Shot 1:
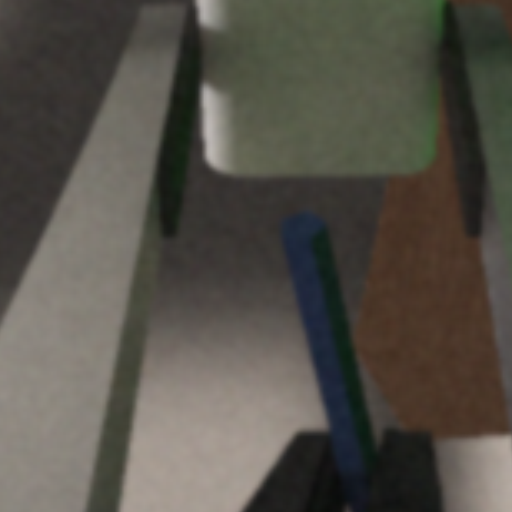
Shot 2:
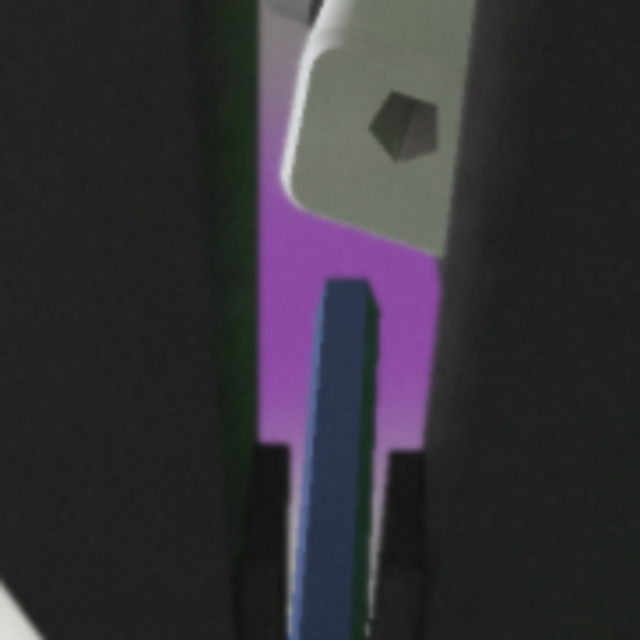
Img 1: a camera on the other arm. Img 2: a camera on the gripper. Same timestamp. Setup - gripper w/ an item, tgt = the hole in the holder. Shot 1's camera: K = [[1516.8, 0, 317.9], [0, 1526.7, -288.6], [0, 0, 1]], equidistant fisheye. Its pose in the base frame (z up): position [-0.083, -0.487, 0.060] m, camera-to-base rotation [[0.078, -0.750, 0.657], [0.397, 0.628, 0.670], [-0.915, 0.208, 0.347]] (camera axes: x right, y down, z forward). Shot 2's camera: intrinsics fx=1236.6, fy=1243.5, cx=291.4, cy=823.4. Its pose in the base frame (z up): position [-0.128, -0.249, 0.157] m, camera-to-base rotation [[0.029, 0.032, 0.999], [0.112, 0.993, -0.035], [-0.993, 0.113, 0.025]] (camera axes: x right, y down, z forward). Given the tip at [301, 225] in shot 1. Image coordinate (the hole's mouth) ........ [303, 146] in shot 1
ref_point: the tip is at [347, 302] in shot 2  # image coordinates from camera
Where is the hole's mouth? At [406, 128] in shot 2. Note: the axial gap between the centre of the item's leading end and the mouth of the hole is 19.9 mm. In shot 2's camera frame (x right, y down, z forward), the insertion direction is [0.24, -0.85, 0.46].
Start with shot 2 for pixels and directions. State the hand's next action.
Swing the item's tail end 10° left and 4° away from the camera, pivoting on its tip. Turn it 15° clockwise, as seen from its tail end. Move the item 6.6 mm toward the camera. Then guide it straight in.
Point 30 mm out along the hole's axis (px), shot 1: [304, 308]
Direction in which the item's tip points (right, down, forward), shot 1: [-0.17, -0.93, -0.32]
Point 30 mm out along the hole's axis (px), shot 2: [342, 318]
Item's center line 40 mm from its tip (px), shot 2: [329, 602]
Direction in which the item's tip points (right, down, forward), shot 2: [0.06, -0.86, 0.50]
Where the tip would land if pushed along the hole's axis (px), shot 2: [387, 182]
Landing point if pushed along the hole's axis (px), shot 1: [300, 115]

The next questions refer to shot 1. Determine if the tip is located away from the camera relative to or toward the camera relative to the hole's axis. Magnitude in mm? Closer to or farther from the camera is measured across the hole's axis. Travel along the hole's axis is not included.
Away, 6.6 mm

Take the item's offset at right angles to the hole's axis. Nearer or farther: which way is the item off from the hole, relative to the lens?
Farther
